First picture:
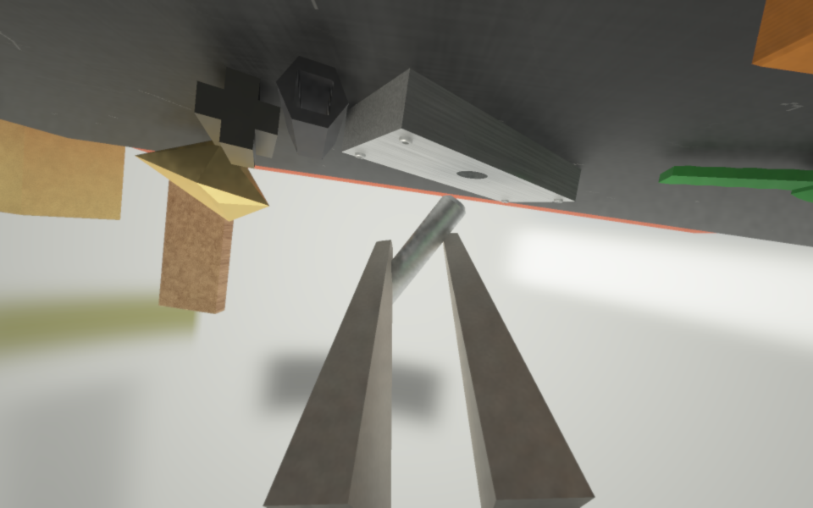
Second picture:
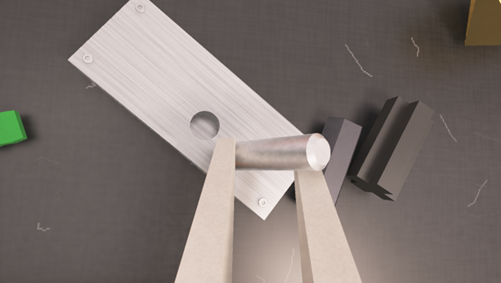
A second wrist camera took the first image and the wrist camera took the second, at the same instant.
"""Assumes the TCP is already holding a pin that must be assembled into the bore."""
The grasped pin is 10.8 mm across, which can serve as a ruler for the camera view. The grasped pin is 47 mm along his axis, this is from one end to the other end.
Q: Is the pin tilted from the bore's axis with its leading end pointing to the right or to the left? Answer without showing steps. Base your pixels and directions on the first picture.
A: right
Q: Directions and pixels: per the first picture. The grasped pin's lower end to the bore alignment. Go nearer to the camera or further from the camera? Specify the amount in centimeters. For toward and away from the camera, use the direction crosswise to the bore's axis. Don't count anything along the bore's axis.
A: 1.49 cm further
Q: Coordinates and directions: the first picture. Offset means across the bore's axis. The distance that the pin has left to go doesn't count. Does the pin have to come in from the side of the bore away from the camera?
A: No
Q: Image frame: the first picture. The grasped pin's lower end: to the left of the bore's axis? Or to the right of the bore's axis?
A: left
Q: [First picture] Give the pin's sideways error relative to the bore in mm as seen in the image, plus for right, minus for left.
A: -4.1 mm
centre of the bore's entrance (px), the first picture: [471, 175]
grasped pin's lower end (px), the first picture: [456, 201]
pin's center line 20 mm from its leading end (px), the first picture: [422, 243]
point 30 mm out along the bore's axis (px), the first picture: [460, 246]
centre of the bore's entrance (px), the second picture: [205, 125]
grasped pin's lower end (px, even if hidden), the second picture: [221, 156]
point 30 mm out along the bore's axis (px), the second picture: [211, 112]
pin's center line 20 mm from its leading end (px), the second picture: [256, 155]
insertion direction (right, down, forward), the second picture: [-0.21, 0.09, 0.97]
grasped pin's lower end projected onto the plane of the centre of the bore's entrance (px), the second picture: [218, 158]
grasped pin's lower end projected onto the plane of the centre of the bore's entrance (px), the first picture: [462, 164]
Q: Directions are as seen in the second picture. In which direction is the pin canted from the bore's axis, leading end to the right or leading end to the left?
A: left
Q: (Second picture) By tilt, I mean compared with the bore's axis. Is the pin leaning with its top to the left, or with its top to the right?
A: Top to the right
